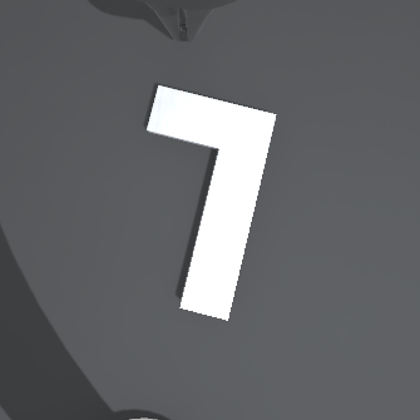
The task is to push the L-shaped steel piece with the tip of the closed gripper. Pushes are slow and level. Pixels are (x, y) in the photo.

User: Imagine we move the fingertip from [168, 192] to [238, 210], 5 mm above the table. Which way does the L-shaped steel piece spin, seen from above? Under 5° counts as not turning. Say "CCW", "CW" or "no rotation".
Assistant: CCW
